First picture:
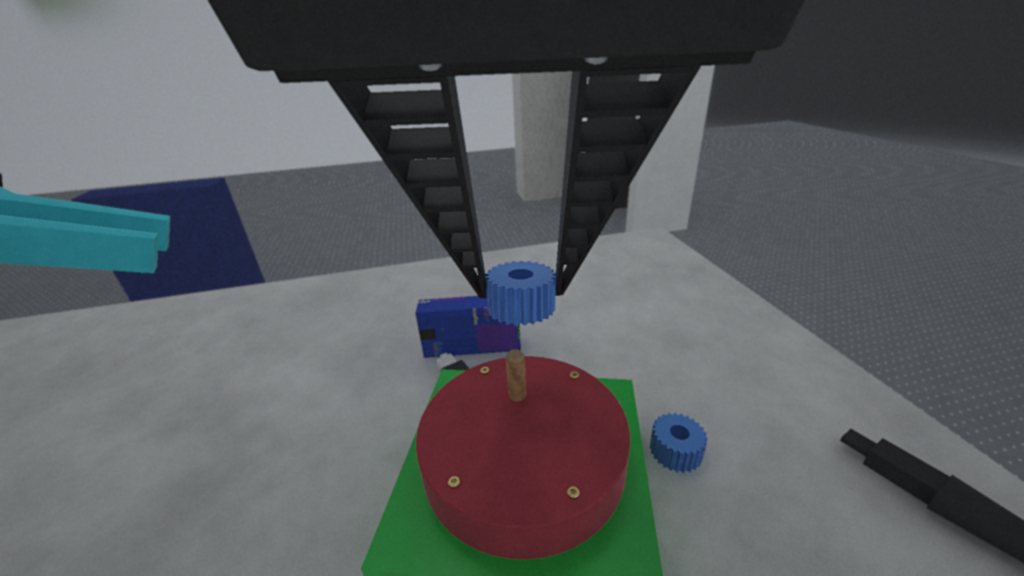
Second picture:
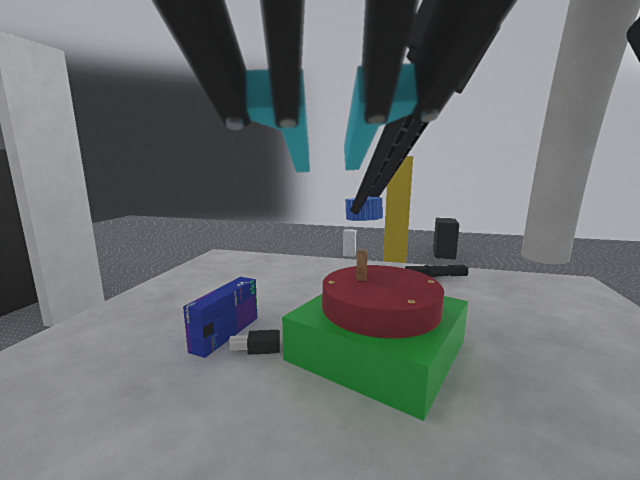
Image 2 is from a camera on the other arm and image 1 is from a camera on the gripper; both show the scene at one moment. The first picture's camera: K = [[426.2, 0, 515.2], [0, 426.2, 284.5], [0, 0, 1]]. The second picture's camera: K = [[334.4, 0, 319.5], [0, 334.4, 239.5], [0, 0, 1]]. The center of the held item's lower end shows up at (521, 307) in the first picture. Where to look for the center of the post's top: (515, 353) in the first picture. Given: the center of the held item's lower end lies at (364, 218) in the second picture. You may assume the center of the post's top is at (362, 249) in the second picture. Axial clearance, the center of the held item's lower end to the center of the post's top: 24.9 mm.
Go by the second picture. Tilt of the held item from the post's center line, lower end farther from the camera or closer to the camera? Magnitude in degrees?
closer, 2.7 degrees
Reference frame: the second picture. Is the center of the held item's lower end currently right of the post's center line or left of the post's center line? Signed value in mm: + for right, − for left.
0.8
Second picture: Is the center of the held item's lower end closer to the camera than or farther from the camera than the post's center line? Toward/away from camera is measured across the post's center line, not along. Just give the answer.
farther
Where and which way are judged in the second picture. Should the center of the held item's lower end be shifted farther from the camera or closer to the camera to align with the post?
closer
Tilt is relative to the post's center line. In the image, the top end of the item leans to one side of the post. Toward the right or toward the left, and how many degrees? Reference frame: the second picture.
Toward the left, 3.7°
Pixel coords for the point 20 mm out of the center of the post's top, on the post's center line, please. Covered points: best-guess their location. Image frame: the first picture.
(513, 318)
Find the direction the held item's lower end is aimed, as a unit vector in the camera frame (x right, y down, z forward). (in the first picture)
[0.02, 0.90, 0.43]
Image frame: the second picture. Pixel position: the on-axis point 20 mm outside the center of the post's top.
(363, 225)
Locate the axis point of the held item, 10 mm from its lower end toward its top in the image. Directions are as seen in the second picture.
(363, 206)
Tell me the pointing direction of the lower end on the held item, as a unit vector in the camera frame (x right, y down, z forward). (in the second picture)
[0.06, 0.98, 0.19]
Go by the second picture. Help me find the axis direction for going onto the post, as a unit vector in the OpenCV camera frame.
[0.00, 0.97, 0.24]
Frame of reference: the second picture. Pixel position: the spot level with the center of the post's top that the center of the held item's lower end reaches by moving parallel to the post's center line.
(363, 248)
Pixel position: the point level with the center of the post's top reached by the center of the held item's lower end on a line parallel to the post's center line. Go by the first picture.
(523, 353)
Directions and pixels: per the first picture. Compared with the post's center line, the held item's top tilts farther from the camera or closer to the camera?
farther
